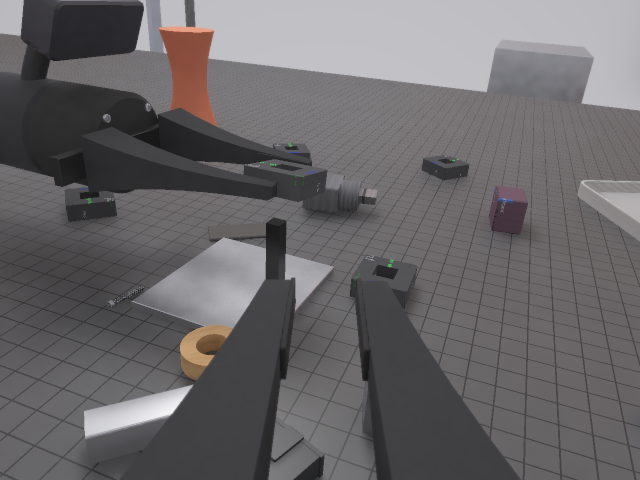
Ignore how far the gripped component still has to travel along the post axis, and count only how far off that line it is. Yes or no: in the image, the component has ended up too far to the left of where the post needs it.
No
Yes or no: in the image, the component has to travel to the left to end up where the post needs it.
Yes
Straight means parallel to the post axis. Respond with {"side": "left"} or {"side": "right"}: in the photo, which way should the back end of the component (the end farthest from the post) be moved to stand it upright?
{"side": "left"}
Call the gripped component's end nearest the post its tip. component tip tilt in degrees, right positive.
-4.1
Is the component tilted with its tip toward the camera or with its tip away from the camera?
It's tilted 8.9° with its tip toward the camera.
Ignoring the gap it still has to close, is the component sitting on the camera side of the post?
Yes
